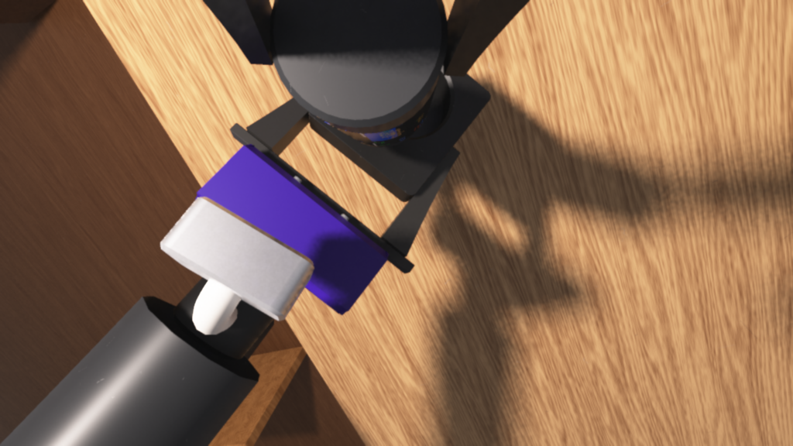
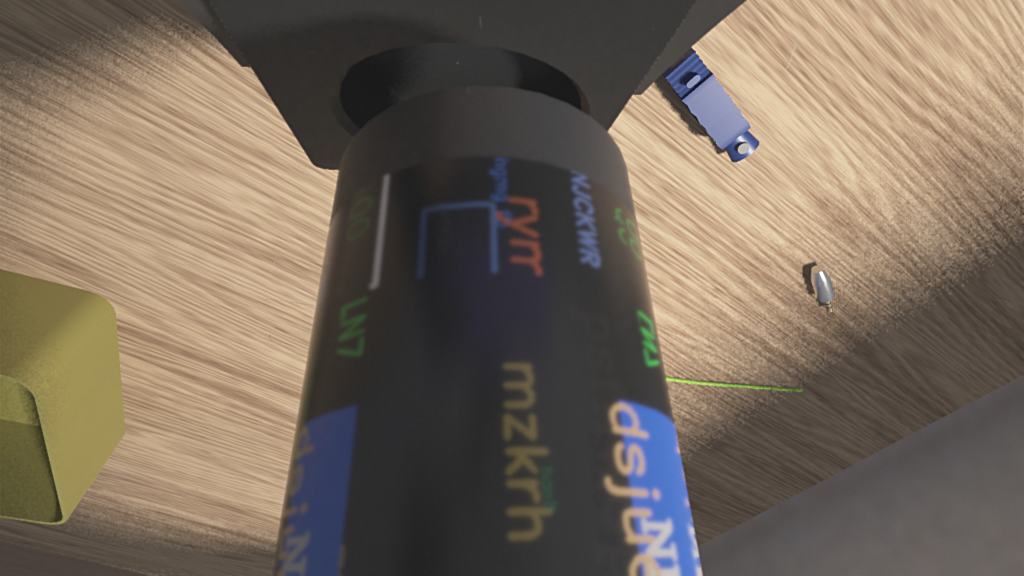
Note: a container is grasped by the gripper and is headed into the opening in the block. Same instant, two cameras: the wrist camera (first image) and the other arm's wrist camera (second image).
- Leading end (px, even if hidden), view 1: (381, 98)
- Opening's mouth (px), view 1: (406, 91)
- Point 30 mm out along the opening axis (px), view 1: (417, 66)
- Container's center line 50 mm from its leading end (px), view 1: (373, 76)
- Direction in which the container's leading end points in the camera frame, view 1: [0.03, -0.13, 0.99]
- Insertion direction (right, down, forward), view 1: [-0.18, 0.15, 0.97]
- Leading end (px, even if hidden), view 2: (485, 192)
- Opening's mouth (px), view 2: (462, 121)
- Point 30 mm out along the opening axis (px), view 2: (460, 239)
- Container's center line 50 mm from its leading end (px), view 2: (488, 471)
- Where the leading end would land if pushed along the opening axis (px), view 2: (486, 57)
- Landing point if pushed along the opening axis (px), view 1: (375, 118)
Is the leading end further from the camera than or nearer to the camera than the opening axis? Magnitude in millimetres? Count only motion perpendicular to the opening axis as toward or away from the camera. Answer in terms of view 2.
Nearer, 26.8 mm
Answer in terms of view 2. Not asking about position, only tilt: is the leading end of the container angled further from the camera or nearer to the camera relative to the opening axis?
Further
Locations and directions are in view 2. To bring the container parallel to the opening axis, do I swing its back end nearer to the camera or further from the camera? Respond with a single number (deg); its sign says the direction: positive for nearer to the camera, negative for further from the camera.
-20
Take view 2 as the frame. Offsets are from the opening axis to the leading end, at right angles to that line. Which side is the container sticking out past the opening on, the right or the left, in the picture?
right
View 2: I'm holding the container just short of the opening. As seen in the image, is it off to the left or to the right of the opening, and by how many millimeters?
To the right, 5.0 mm
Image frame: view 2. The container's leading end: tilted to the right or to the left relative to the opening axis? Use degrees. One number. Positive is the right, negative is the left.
0
